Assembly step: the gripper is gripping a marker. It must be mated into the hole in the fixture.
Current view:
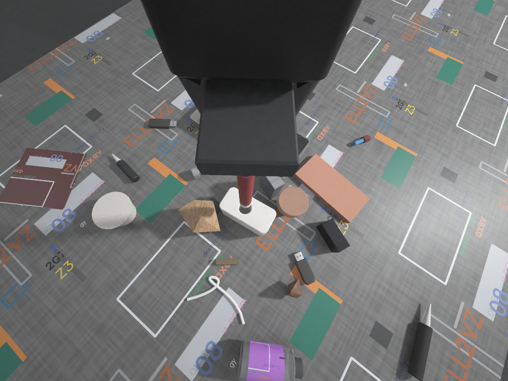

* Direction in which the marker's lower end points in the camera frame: [-0.03, 0.32, 0.95]
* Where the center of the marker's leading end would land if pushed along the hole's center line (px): (245, 208)
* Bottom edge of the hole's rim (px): (244, 213)

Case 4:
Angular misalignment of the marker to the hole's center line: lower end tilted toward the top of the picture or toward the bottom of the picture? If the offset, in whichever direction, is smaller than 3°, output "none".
none
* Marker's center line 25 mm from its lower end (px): (245, 197)
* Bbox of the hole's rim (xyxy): [238, 201, 251, 213]
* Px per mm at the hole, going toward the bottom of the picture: 0.6
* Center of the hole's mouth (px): (245, 207)

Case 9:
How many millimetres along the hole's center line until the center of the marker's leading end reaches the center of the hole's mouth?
Unclear when looking along the axis: probably 31 to 61 mm. A look from the side would help.
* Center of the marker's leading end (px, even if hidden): (245, 202)
